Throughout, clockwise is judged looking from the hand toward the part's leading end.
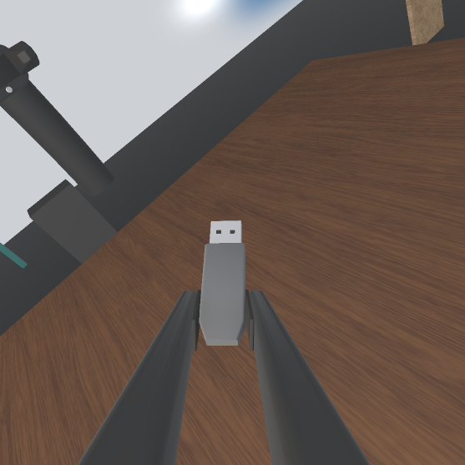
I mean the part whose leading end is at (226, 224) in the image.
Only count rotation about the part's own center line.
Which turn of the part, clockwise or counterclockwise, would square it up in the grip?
Clockwise
